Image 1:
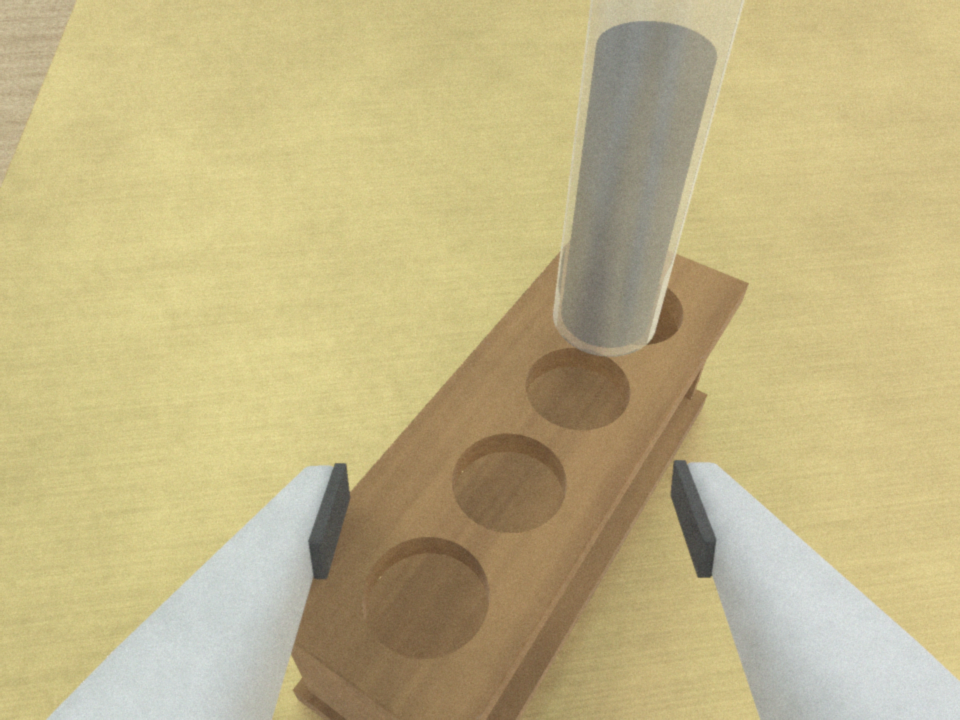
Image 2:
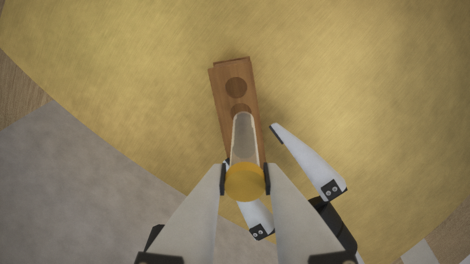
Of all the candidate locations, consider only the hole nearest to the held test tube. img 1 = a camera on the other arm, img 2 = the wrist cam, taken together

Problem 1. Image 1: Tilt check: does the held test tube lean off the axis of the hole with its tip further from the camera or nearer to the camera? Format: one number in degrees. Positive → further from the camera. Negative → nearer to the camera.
0

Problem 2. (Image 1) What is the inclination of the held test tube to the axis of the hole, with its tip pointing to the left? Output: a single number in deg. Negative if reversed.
0
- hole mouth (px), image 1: (577, 387)
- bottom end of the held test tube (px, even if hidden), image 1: (603, 320)
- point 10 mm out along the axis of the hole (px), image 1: (582, 359)
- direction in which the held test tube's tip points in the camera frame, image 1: [-0.01, 0.65, 0.76]
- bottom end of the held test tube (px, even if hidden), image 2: (243, 120)
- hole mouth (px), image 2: (240, 113)
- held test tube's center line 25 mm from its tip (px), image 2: (243, 130)
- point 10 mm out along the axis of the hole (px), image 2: (240, 116)
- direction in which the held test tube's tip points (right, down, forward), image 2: [0.02, -0.42, 0.91]
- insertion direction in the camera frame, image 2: [0.03, -0.43, 0.90]
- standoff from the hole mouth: 24.1 mm
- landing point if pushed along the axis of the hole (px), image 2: (243, 112)
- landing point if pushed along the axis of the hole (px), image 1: (590, 391)
